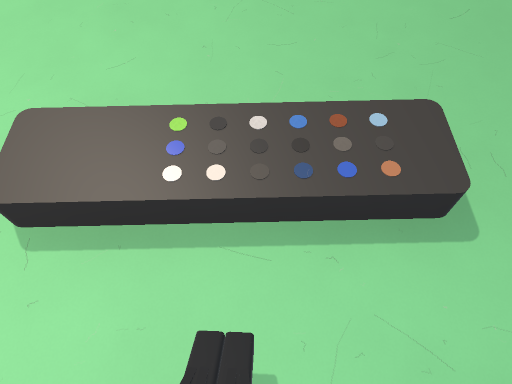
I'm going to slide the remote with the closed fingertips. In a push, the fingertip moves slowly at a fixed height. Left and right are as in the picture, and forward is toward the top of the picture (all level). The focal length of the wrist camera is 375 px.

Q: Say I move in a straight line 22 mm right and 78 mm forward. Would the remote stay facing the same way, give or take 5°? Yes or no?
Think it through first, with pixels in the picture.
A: The push goes from [225, 342] to [288, 138].
In the picture, it goes mostly up.
The center of mass is at [229, 161]. Projected to the push's height, it's at [228, 155].
The push's line passes right of the center of mass.
Pushing up, right of the center of mass, turns it counterclockwise.
Answer: No

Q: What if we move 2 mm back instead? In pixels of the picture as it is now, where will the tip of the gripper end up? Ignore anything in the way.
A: [225, 350]

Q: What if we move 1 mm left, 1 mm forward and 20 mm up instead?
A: [215, 322]
